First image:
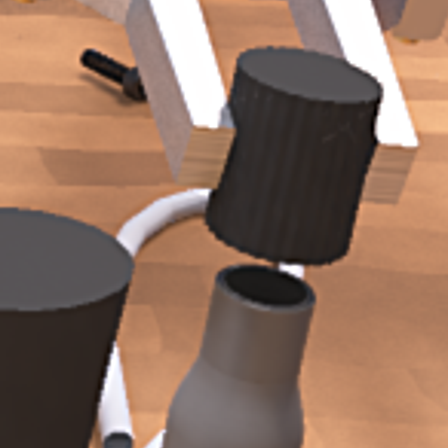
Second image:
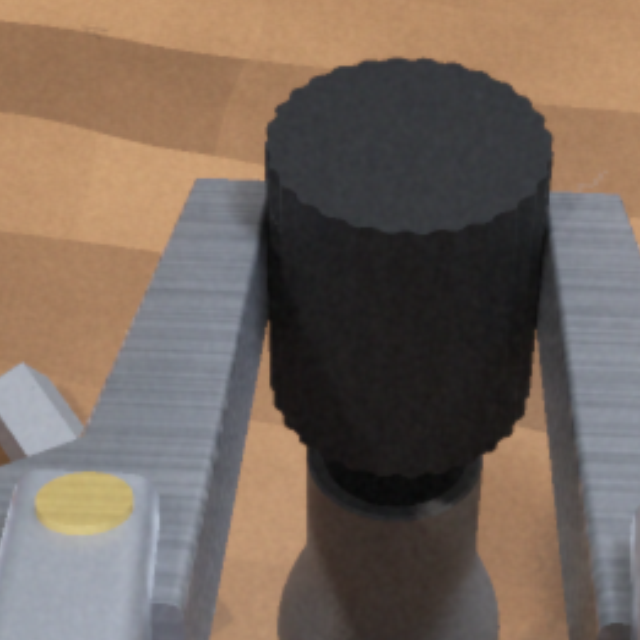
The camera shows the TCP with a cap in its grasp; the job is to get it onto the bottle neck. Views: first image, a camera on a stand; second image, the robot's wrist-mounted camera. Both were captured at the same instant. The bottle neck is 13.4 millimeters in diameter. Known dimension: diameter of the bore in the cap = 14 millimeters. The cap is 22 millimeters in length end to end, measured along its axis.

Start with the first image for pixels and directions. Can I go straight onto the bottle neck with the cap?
Yes. It's lined up and straight, so guide it straight on.
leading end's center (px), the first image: x=276, y=233
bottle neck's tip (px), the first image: x=266, y=286
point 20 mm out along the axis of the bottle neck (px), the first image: x=296, y=145
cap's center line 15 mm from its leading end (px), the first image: x=299, y=126
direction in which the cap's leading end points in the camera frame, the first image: [-0.18, 0.95, 0.27]
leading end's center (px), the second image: x=399, y=379
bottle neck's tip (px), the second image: x=395, y=451
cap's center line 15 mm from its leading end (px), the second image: x=406, y=223
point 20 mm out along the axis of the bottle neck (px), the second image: x=402, y=253
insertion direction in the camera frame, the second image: [-0.02, 0.79, 0.61]
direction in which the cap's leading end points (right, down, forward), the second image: [-0.02, 0.79, 0.61]
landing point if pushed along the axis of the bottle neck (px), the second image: x=397, y=450
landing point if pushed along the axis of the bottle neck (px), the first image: x=264, y=286

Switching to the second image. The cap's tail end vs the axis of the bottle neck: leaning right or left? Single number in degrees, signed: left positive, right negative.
0
